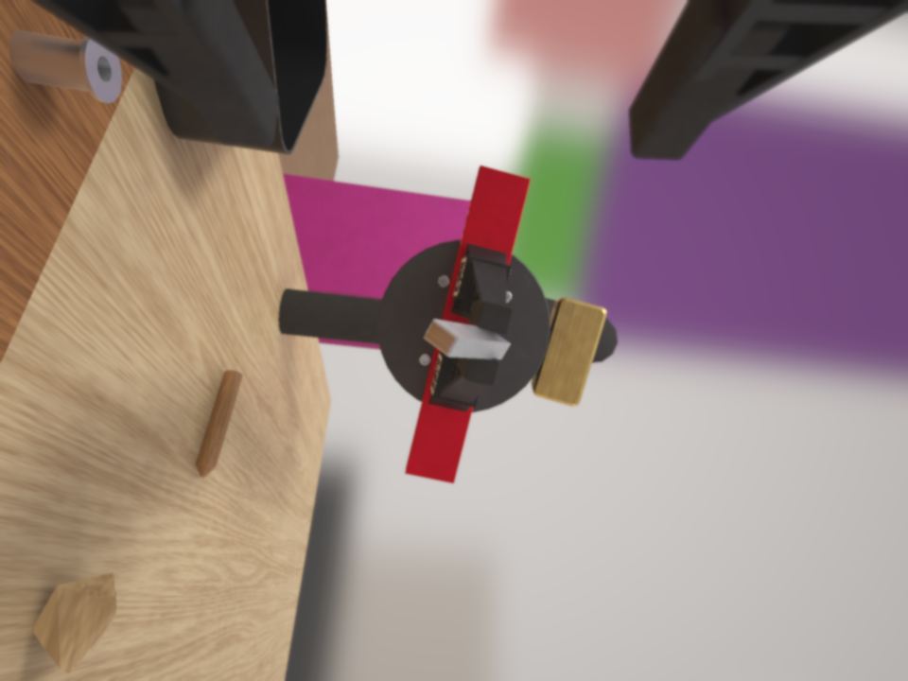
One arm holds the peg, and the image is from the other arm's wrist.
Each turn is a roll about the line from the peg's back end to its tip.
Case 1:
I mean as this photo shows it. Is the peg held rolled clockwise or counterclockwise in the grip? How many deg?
clockwise, 18 degrees
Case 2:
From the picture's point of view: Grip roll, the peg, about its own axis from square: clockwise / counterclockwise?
clockwise
